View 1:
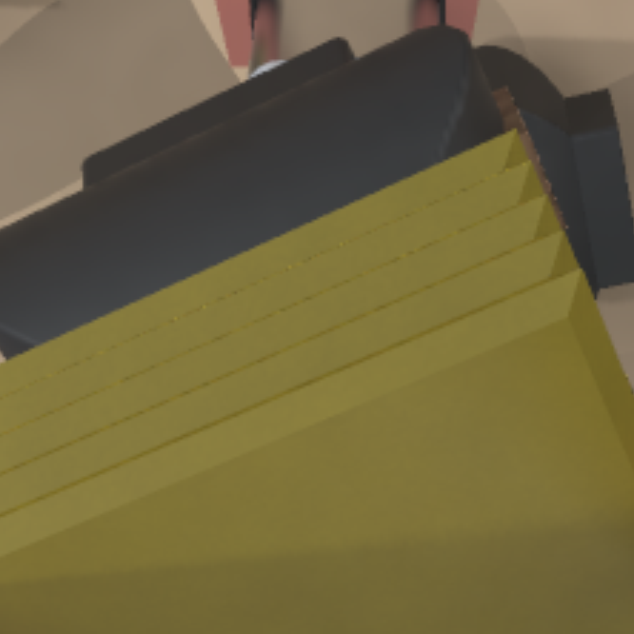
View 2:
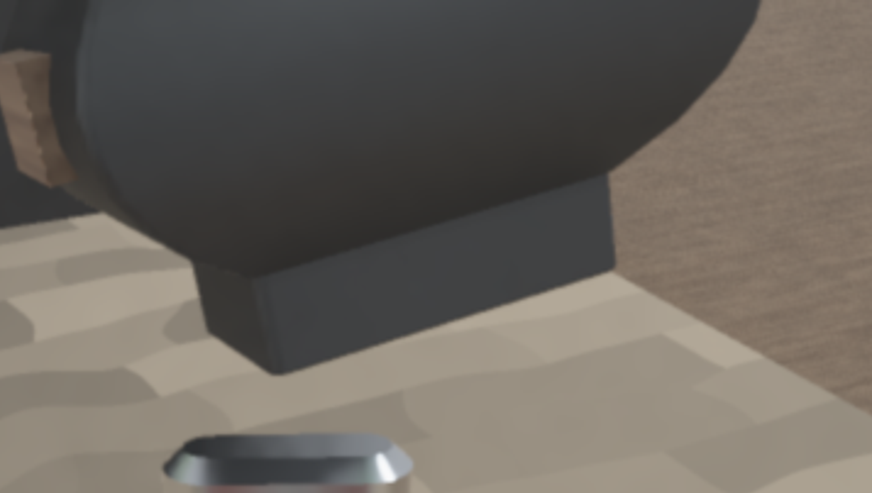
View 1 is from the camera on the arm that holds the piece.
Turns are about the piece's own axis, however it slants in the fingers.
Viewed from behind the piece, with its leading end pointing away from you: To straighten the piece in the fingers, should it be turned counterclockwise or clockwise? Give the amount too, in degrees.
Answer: 21° clockwise

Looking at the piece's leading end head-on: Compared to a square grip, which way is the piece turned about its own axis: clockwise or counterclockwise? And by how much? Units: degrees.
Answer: 21° clockwise

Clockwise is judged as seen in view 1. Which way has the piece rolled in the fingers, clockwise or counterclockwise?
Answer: counterclockwise

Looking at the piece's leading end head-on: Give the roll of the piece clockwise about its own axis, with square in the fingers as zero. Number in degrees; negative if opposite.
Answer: 21
